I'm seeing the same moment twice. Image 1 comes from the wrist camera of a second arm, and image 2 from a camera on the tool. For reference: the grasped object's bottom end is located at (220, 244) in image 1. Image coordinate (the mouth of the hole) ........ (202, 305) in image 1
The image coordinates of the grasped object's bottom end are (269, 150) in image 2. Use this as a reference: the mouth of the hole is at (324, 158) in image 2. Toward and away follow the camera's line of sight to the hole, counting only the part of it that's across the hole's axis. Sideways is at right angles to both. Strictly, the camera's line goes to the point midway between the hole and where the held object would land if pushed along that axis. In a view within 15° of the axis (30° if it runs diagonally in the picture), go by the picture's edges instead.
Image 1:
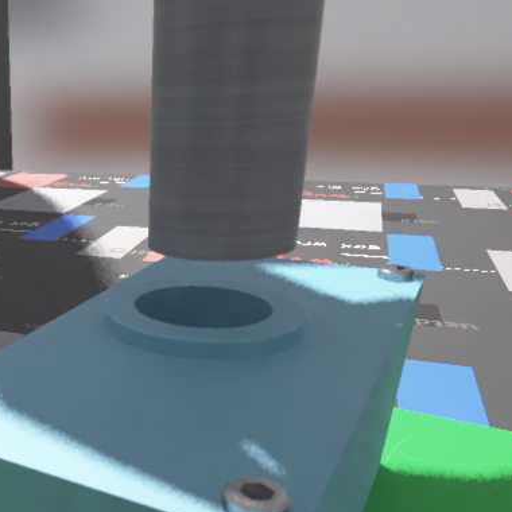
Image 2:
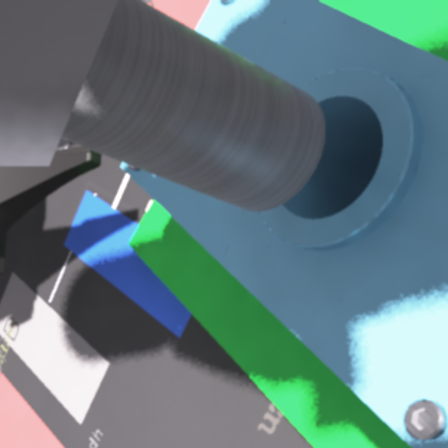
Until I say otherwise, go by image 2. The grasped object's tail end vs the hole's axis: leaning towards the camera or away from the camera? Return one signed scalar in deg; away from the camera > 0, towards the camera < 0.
0
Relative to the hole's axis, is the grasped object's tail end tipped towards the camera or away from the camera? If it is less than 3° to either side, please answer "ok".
ok
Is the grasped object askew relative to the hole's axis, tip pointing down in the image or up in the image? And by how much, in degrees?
Down, 2°
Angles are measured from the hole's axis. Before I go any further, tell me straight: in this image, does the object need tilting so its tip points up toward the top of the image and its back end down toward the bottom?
Yes
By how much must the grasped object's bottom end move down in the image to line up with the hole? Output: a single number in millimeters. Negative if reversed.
-2.5
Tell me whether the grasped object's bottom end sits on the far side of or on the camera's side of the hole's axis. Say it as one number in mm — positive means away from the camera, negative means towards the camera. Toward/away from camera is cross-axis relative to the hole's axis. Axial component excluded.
2.9
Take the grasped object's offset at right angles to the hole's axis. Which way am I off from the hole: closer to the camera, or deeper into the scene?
Deeper into the scene.
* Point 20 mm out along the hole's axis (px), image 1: (212, 191)
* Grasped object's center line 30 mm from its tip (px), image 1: (233, 44)
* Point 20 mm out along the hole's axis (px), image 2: (258, 130)
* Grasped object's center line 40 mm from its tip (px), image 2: (115, 78)
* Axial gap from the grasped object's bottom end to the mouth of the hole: 12.0 mm
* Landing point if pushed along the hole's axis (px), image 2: (308, 165)
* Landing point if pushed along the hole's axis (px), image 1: (213, 311)
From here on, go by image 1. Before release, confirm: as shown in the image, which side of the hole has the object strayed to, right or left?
Right
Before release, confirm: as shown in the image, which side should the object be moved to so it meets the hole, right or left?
Left
